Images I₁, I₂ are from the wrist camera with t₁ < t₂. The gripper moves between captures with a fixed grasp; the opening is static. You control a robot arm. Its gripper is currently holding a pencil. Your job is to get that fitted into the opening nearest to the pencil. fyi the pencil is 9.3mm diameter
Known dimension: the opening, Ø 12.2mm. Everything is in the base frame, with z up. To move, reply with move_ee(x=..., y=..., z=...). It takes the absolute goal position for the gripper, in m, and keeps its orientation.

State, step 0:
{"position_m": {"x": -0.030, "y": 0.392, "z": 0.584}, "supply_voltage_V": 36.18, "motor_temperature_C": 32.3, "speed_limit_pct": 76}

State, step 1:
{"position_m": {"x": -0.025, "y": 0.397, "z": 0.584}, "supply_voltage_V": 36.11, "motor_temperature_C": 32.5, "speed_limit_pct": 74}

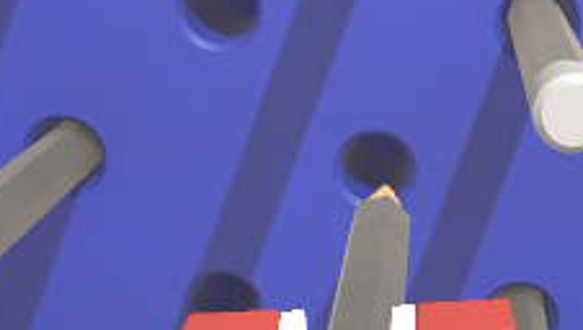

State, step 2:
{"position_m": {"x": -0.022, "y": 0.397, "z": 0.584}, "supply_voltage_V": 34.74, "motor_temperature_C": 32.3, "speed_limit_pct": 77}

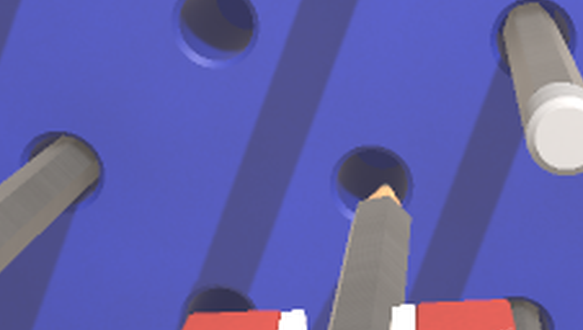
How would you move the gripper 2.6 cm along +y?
move_ee(x=-0.022, y=0.423, z=0.584)

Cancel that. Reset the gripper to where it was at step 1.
move_ee(x=-0.025, y=0.397, z=0.584)
